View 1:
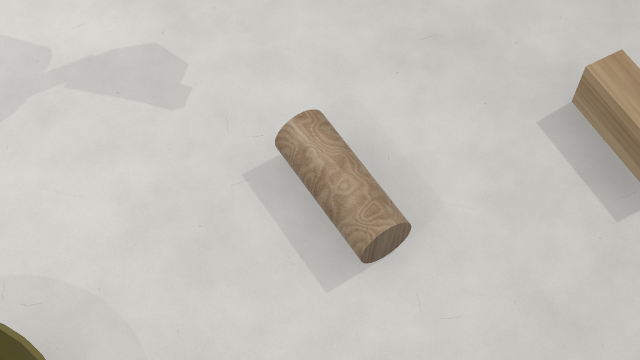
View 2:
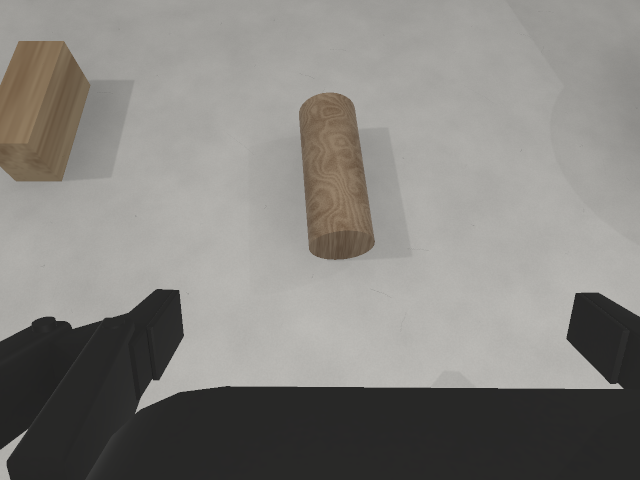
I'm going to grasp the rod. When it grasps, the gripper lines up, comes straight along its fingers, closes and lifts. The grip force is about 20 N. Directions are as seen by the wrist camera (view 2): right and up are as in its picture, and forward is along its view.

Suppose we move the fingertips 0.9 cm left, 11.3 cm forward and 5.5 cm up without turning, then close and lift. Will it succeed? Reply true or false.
true

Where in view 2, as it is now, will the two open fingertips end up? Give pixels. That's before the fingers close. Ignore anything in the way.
(231, 173) and (432, 174)

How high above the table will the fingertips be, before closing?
2.6 cm

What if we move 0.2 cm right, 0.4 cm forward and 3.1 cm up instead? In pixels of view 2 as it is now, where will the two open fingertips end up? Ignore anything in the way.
(195, 200) and (571, 203)

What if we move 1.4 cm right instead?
(232, 313) and (620, 315)
